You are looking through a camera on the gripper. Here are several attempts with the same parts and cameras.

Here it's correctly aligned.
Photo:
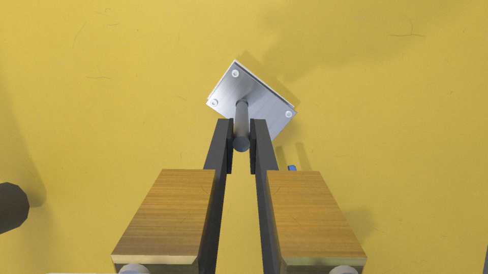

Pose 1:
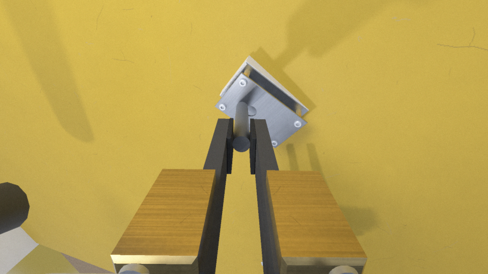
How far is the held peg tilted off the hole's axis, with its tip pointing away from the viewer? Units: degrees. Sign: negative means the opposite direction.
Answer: 21
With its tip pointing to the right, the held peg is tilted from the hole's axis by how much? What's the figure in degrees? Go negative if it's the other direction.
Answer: -6
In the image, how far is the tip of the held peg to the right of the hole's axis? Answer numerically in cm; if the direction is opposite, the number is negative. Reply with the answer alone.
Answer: -0.7
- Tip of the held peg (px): (241, 107)
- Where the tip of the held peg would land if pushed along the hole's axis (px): (242, 105)

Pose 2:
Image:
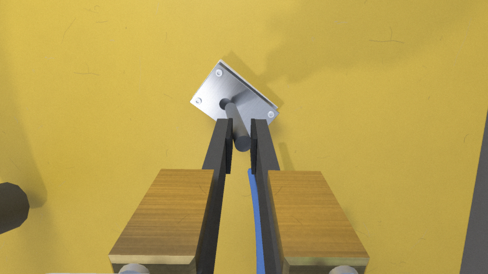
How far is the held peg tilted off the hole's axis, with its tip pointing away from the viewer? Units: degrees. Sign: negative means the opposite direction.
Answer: 2
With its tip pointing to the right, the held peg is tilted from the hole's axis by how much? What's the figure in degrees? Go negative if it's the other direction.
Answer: -8
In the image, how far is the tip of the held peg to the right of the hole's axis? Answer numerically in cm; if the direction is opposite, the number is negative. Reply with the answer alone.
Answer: 0.5
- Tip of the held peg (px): (230, 108)
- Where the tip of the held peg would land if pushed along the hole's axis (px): (231, 104)

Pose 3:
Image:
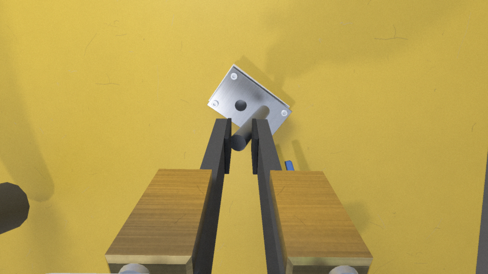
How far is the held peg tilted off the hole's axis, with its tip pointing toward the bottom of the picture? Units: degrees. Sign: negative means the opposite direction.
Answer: 0
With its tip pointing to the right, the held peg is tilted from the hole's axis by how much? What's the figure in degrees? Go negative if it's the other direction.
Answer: 16
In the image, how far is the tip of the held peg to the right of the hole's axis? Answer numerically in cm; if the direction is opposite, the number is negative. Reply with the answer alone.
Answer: 1.9
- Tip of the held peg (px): (263, 111)
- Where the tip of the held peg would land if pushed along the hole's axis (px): (261, 104)

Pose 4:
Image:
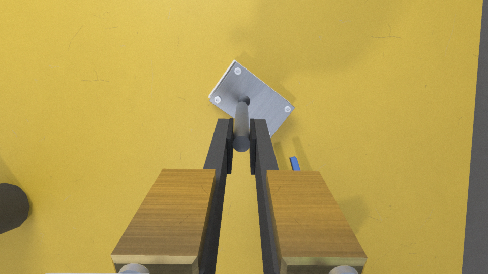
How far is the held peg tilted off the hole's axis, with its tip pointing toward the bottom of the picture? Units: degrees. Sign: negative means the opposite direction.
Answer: -3
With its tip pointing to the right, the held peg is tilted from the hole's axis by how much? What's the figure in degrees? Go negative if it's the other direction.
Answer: 6
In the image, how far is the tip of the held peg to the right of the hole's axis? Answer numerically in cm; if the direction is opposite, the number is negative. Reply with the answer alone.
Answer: -0.4
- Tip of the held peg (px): (241, 107)
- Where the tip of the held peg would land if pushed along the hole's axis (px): (239, 102)

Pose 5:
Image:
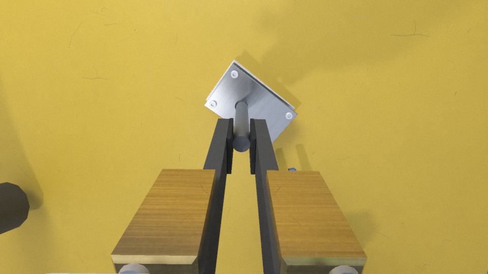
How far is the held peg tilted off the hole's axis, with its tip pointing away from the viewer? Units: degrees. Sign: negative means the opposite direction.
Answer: 0
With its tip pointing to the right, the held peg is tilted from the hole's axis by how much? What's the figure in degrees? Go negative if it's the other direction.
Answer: 0
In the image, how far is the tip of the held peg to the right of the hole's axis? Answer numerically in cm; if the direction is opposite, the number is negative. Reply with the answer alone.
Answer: 0.0
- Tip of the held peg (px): (241, 107)
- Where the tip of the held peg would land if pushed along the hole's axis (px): (241, 106)

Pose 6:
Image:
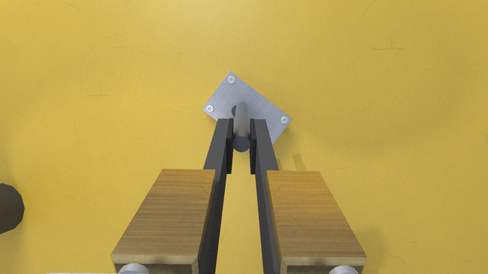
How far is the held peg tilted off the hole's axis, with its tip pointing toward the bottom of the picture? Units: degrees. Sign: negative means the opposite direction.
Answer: -15
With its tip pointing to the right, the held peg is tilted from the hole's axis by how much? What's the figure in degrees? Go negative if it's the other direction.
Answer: 1
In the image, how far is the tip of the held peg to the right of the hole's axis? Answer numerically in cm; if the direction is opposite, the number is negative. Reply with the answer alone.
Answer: 0.4
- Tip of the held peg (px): (241, 107)
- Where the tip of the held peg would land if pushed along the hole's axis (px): (241, 107)
